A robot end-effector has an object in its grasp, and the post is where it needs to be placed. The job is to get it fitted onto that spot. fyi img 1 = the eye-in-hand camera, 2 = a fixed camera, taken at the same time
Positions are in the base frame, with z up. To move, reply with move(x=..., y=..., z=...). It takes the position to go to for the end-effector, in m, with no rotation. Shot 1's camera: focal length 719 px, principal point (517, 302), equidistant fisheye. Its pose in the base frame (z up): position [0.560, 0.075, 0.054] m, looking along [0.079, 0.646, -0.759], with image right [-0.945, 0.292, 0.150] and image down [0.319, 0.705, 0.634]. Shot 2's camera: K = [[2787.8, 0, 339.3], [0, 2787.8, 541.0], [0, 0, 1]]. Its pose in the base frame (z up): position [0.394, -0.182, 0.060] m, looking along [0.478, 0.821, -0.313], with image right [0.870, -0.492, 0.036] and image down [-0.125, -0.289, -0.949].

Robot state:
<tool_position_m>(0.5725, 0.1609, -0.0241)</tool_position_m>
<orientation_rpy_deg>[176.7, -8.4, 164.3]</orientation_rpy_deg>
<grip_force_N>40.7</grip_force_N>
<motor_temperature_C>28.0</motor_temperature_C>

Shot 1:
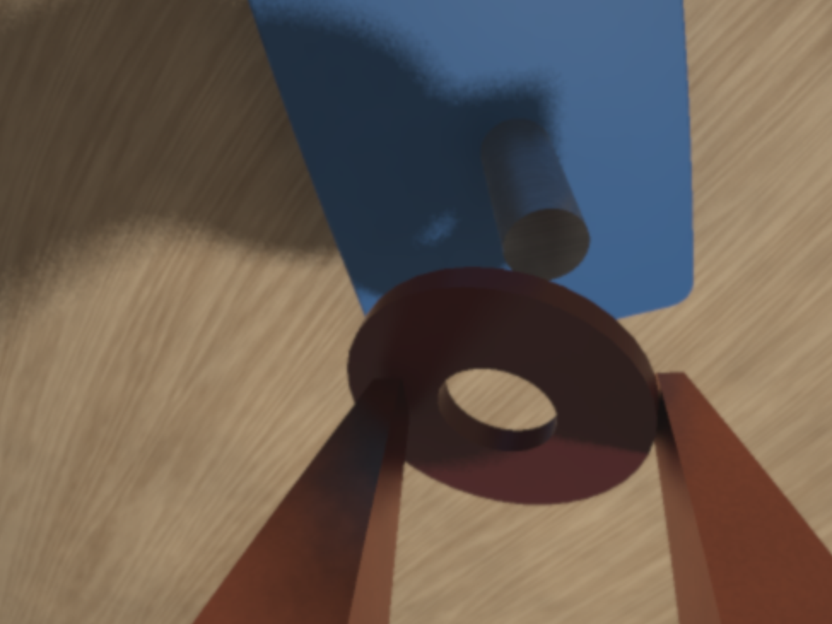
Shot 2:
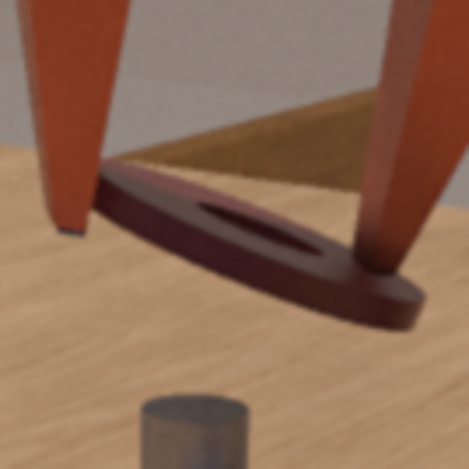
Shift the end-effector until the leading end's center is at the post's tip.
move(x=0.5582, y=0.1483, z=-0.0409)
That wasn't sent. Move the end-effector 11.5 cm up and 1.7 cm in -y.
move(x=0.5725, y=0.1439, z=0.0909)
